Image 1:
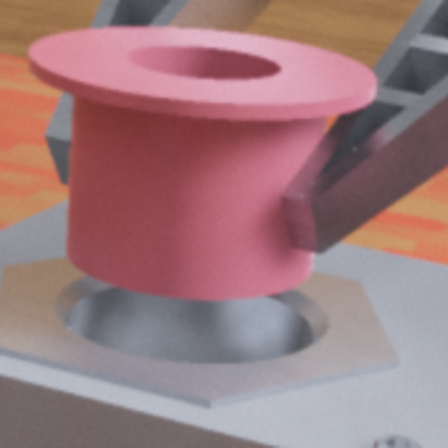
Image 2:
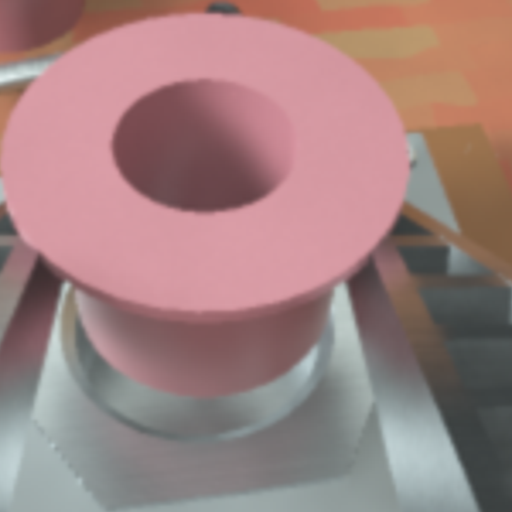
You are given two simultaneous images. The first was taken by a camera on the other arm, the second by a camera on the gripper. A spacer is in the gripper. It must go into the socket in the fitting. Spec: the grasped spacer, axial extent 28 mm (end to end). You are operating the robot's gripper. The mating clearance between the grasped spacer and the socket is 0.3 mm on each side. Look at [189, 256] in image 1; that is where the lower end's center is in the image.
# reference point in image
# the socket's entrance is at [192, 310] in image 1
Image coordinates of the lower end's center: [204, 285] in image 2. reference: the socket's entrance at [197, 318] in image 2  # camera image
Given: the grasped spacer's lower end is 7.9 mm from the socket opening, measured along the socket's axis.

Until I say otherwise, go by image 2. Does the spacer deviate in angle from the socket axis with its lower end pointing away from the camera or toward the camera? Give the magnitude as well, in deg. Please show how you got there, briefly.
If it were straight, the spacer would be seen about 36° from end-on
It's seen about 36° from end-on
Its back end leans 36 - 36 = 0°
So: 0°
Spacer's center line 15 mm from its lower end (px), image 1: [197, 154]
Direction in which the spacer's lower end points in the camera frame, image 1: [-0.09, 0.93, 0.35]
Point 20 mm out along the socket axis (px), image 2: [196, 229]
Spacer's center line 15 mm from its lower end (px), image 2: [204, 214]
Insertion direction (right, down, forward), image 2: [0.00, 0.63, 0.78]
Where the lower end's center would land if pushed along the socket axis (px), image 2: [204, 318]
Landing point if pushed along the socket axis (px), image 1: [185, 308]
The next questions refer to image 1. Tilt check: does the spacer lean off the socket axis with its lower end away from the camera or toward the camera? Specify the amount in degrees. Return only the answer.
0°
